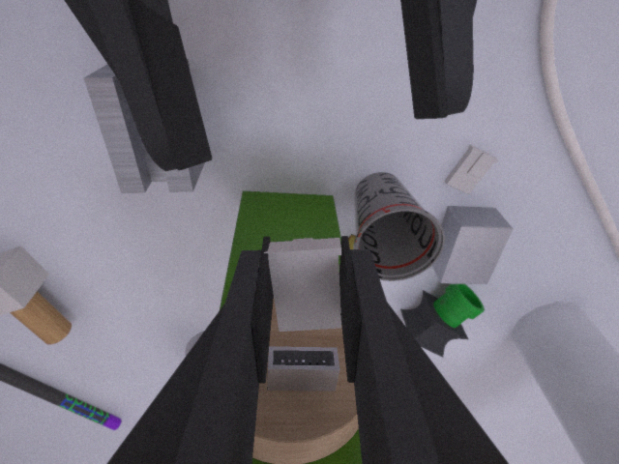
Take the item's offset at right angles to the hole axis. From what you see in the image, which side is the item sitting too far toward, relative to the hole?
The right
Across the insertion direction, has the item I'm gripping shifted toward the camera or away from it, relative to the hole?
It has shifted away from the camera.
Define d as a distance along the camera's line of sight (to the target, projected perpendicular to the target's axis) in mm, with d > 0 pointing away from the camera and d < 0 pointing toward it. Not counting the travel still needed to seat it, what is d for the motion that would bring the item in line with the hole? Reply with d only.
-3
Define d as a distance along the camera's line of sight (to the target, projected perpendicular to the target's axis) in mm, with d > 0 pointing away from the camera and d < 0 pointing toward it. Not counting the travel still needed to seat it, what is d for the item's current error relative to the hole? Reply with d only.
3
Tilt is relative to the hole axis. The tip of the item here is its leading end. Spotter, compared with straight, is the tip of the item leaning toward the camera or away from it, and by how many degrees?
Toward the camera, 6°
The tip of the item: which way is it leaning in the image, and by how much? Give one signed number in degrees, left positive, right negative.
-10°
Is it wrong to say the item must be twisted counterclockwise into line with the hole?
No
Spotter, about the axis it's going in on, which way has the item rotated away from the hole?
Clockwise
